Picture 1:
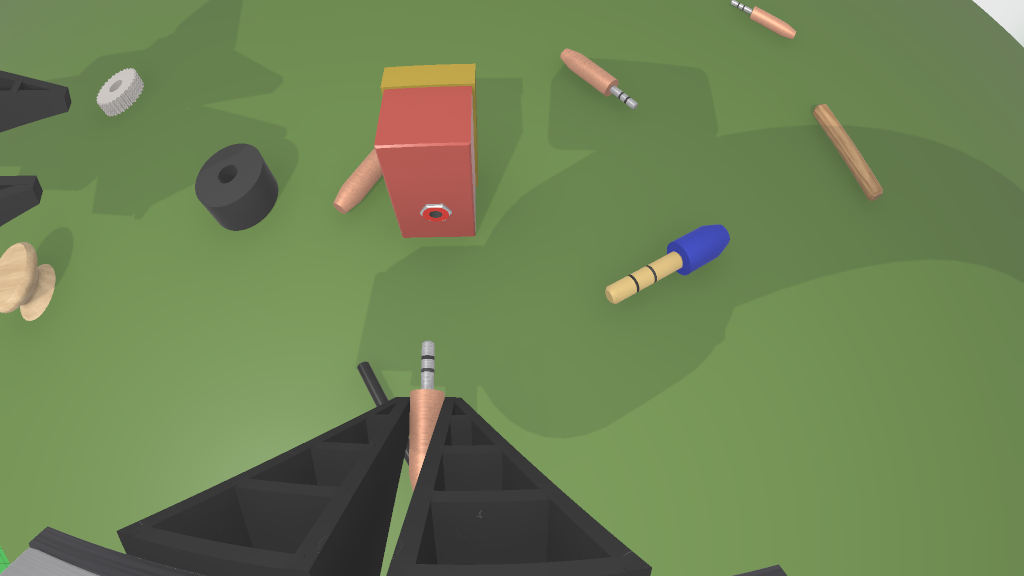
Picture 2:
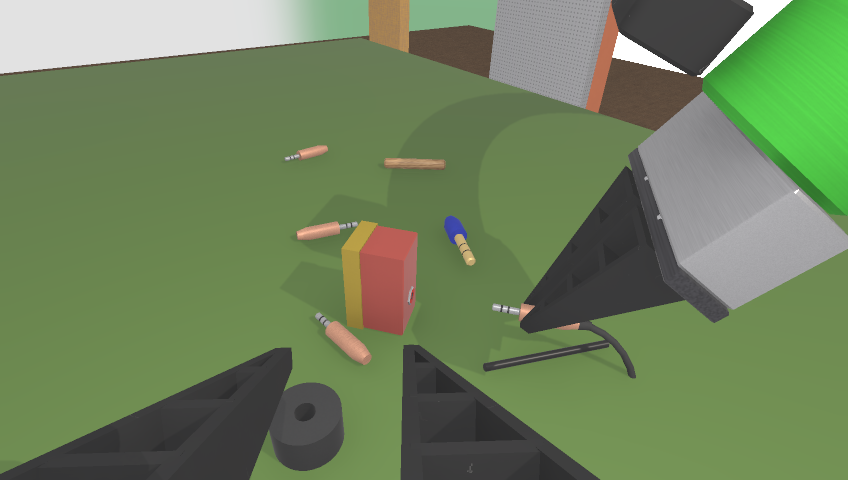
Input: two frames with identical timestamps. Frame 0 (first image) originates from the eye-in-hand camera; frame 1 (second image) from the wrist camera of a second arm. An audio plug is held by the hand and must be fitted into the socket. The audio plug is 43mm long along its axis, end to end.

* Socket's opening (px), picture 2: (412, 295)
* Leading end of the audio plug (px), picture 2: (492, 306)
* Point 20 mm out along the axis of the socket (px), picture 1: (433, 271)
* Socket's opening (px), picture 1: (435, 214)
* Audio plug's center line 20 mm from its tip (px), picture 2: (531, 314)
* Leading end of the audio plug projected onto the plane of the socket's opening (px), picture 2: (412, 290)
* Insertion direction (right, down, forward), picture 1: [-0.03, -0.92, 0.40]
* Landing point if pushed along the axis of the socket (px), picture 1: (433, 208)
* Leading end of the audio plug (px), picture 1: (428, 342)
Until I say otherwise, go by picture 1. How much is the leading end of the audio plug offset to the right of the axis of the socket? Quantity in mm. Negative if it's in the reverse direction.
-0.7
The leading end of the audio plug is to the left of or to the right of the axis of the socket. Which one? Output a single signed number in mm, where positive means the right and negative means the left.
-0.7
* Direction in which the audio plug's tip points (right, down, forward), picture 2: [-0.97, -0.17, 0.19]
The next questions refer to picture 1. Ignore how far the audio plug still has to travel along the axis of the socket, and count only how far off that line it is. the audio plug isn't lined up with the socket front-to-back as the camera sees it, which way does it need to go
back, away from the camera
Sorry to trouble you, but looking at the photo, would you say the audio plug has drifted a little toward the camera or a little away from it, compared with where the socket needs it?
toward
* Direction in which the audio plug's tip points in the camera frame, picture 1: [-0.03, -0.92, 0.40]
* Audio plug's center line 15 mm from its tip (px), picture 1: (427, 396)
